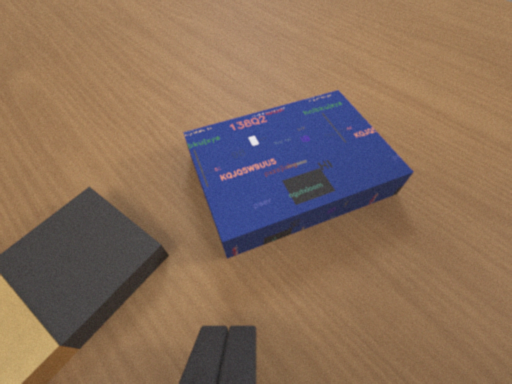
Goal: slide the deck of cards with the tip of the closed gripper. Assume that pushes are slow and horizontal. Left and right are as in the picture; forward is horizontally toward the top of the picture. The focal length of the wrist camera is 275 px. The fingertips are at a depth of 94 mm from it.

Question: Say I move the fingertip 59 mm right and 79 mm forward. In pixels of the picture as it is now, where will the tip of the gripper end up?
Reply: [355, 162]

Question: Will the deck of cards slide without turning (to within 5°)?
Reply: No.
